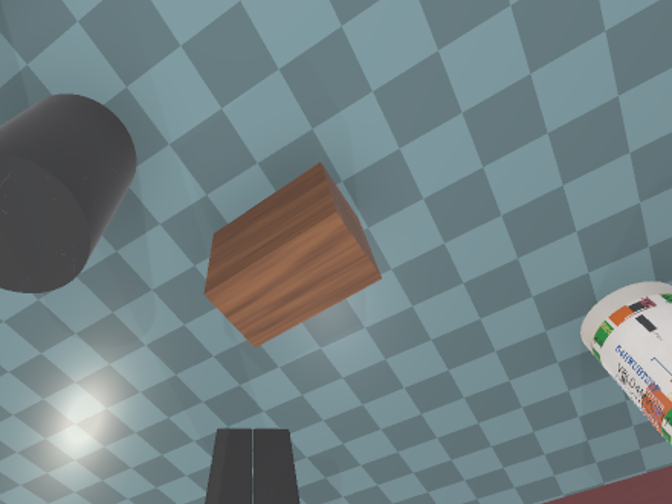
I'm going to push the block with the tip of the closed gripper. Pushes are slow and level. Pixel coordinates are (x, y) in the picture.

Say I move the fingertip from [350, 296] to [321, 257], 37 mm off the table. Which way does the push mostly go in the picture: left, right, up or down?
up

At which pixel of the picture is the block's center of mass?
[288, 253]

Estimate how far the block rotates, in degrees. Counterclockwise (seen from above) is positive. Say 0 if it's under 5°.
24
